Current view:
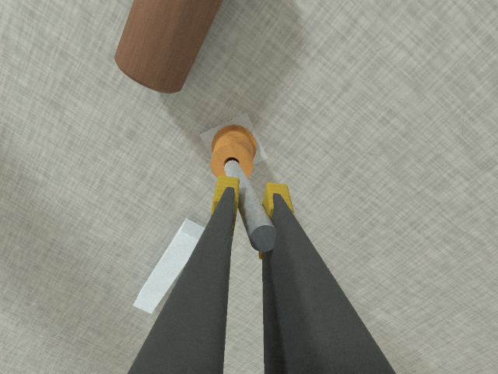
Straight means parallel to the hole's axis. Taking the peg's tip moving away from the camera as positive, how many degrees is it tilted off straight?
10°
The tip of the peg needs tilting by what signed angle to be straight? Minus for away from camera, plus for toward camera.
+10°
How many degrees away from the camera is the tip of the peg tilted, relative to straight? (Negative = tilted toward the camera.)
10°
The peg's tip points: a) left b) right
a
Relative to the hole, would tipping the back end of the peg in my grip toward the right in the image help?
No
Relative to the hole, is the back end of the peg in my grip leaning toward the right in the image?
Yes
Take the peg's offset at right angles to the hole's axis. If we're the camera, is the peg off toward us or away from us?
toward us
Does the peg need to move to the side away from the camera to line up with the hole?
Yes
